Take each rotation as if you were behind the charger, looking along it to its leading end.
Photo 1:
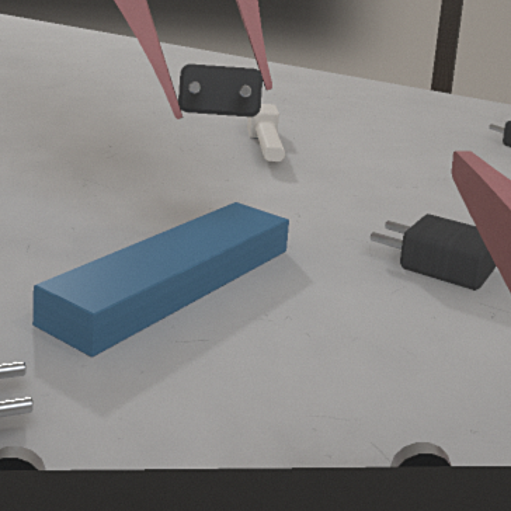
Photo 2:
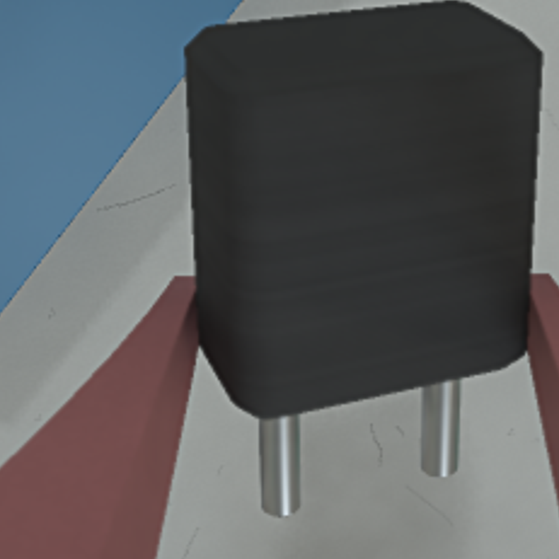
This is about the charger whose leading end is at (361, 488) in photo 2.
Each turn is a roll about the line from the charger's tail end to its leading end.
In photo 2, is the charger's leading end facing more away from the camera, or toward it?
Away
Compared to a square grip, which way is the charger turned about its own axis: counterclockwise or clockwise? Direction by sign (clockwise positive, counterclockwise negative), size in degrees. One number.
-22
